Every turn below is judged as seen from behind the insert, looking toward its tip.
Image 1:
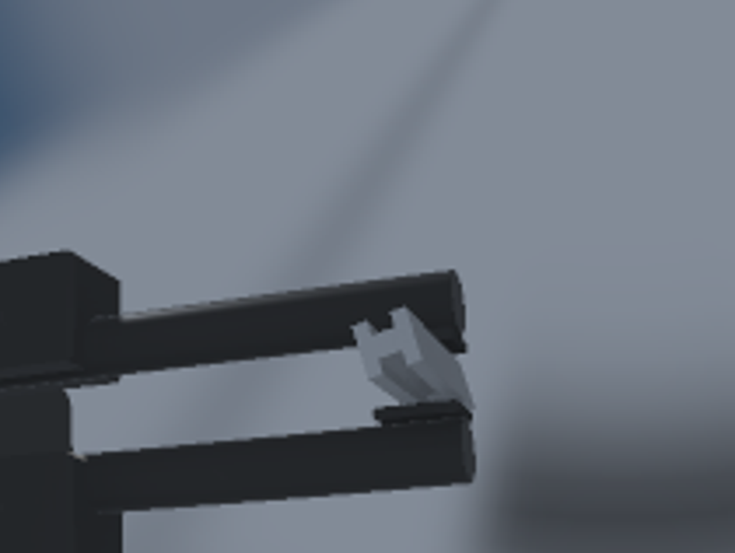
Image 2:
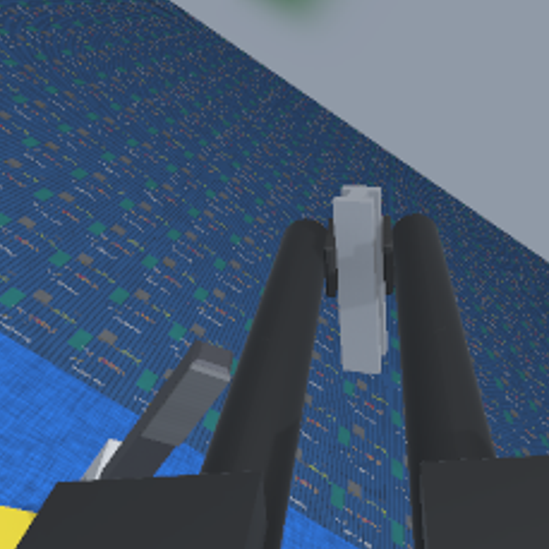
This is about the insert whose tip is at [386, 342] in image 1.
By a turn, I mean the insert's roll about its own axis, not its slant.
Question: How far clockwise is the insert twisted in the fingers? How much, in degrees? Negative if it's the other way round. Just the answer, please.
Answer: 14
